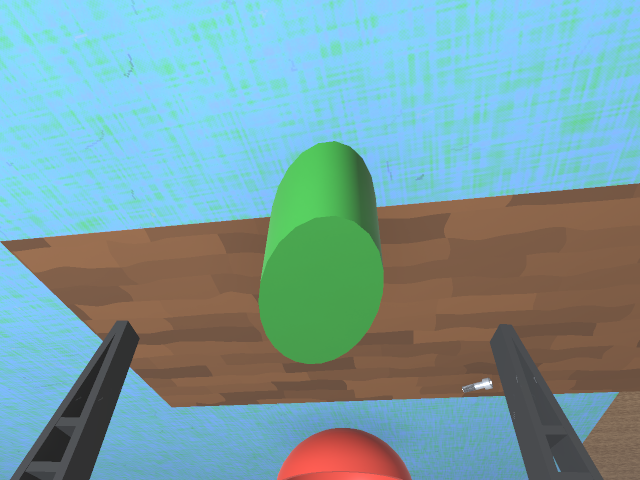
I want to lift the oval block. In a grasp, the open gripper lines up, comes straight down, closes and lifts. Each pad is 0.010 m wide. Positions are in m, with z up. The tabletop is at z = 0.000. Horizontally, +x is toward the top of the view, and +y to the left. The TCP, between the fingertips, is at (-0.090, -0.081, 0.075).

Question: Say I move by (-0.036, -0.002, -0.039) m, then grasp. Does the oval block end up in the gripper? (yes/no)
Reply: yes

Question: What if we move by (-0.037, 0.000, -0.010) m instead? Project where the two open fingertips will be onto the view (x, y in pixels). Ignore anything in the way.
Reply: (174, 358) and (455, 362)

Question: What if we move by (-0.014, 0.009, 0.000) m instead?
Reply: (121, 351) and (453, 355)

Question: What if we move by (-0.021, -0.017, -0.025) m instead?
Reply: (219, 302) and (504, 305)
